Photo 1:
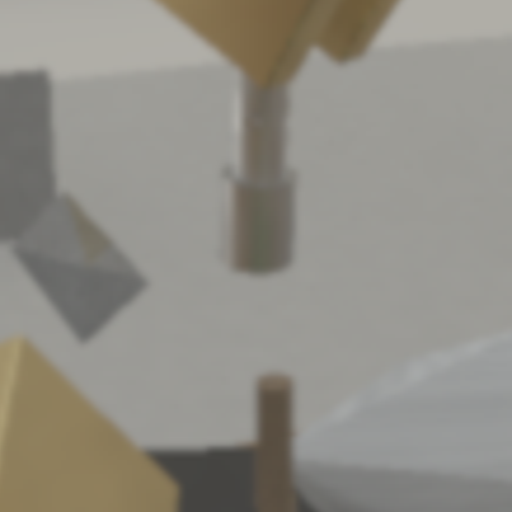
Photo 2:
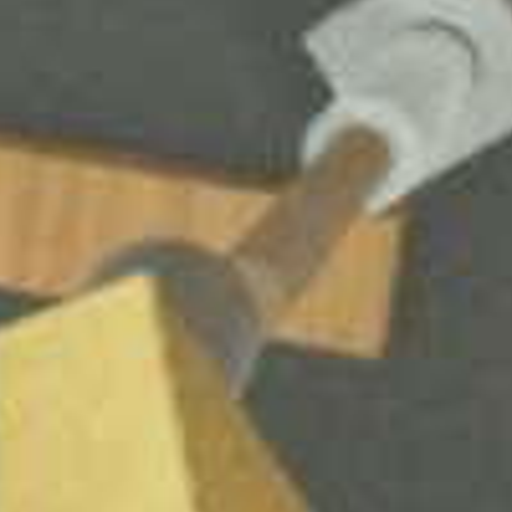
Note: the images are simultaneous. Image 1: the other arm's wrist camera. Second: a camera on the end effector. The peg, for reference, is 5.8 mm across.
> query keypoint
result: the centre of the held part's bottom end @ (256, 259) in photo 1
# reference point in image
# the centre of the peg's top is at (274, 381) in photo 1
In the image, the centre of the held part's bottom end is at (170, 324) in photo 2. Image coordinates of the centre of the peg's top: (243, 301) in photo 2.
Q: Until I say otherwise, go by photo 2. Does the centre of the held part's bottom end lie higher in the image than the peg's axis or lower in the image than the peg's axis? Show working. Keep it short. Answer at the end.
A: Leading end at (170, 324), peg at (243, 301)
Gap along the axis ≈ 18.6 mm
Pushed straight on, it lands at (229, 259)
Its miss has a component of 40.9 px toward the top of the picture
Scale that way ≈ 14.89 px/mm
Offset = 40.9 / 14.89 = 2.7 mm
So: higher

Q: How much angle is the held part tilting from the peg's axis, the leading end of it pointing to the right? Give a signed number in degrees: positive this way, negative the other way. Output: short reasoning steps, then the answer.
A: Leading end at (170, 324)
10 mm back along its center line: (131, 382)
If it were straight, that would be at (132, 367)
The difference has a component of 0.8 px to the left
At about 18.04 px/mm, that's 0.8 / 18.04 = 0.0 mm
Its back end leans asin(0.0 / 10) = 0° that way
So: 0
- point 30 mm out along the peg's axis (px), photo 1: (272, 187)
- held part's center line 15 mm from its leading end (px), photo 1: (259, 162)
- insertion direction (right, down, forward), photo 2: [0.31, -0.24, 0.92]
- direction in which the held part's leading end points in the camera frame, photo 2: [0.31, -0.33, 0.89]
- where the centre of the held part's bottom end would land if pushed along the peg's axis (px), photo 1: (258, 377)

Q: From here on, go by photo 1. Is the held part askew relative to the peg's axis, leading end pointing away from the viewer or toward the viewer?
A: away

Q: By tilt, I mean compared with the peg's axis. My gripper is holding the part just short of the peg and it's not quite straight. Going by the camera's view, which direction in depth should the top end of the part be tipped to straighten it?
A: Away from the camera
